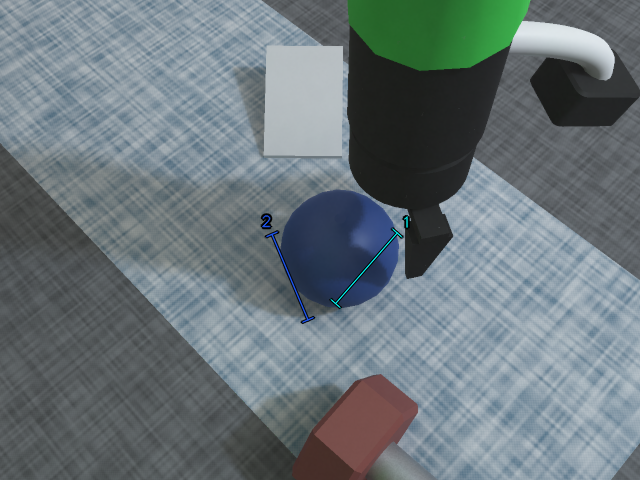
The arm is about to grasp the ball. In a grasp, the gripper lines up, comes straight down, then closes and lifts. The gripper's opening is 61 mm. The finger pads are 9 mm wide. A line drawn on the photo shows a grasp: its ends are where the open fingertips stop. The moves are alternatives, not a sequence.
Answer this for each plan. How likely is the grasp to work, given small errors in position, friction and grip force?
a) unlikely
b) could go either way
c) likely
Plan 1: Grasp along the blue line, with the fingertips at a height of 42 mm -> a
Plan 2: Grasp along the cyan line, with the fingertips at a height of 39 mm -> a
